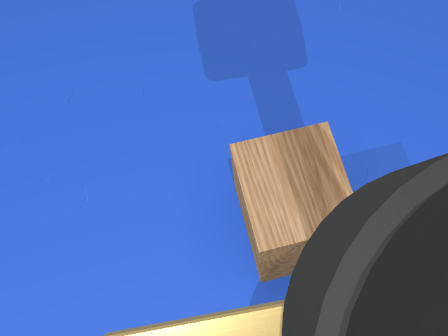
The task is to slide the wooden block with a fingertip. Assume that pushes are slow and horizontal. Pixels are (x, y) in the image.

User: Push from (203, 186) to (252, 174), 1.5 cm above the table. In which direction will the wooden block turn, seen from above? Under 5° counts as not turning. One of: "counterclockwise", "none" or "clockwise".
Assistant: clockwise

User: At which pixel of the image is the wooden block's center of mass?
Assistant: (293, 203)

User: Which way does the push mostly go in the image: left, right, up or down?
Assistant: right
